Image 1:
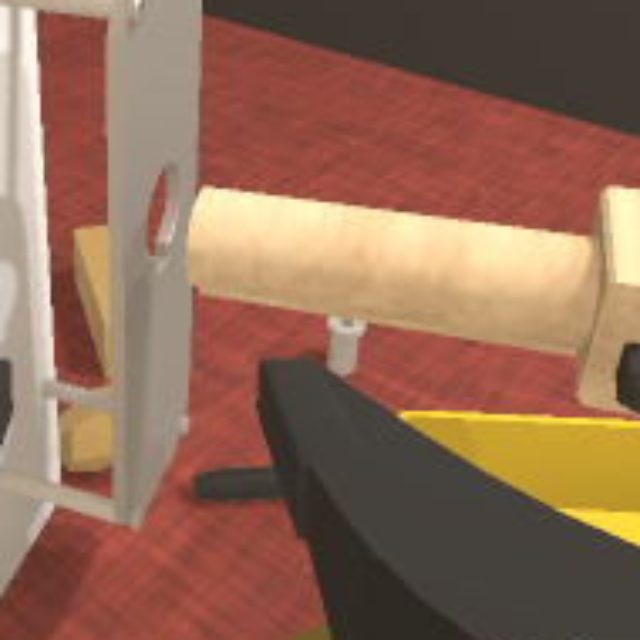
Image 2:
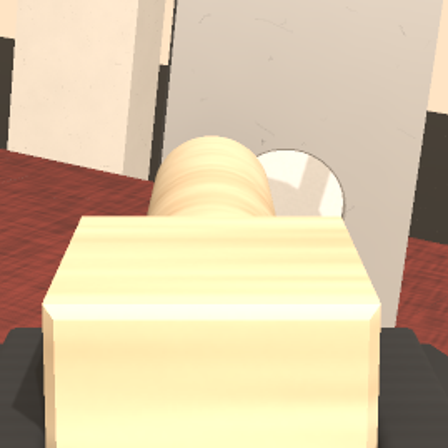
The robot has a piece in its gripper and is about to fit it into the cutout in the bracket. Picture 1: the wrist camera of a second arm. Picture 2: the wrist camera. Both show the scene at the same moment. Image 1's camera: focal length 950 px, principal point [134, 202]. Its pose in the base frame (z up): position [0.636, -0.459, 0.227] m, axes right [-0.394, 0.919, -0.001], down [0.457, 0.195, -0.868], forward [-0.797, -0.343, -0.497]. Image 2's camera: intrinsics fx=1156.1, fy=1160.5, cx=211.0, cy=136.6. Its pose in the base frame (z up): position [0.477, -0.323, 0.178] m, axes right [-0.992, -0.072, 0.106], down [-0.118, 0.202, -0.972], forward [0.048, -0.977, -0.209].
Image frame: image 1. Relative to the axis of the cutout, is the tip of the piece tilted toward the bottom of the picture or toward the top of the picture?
Down

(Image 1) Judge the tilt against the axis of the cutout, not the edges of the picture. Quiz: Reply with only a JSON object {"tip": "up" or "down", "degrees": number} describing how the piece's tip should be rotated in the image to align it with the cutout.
{"tip": "up", "degrees": 3}

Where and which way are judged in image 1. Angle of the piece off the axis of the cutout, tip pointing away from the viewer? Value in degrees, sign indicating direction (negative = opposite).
-1

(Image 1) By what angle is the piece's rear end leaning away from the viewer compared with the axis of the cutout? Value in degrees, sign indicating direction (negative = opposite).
1

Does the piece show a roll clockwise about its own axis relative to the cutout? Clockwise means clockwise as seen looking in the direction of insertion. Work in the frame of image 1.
No

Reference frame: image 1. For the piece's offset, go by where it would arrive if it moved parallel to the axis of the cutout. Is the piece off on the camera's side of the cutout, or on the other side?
the camera's side

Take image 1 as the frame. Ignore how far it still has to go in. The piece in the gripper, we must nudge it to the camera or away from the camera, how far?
Away from the camera, 13 mm.

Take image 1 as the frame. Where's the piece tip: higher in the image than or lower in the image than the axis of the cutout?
Lower

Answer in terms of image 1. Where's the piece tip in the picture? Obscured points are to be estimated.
[200, 235]

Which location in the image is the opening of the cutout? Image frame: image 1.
[163, 211]

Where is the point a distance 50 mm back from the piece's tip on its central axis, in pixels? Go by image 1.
[468, 275]

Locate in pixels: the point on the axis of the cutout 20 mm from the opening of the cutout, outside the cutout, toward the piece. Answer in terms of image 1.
[254, 229]

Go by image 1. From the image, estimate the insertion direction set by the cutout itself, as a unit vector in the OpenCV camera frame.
[-0.93, -0.18, 0.32]

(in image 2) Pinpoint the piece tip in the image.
[211, 193]

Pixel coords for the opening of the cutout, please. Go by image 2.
[285, 207]

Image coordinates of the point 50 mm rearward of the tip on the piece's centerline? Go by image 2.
[211, 282]

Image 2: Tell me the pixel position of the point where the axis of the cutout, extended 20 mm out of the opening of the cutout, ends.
[287, 240]

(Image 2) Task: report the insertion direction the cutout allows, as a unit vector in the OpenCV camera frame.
[0.04, -0.21, 0.98]

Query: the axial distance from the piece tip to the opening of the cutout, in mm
12 mm

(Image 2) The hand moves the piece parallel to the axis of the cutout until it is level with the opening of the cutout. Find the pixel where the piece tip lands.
[214, 175]

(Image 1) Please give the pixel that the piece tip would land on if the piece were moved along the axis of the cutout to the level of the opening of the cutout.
[141, 224]
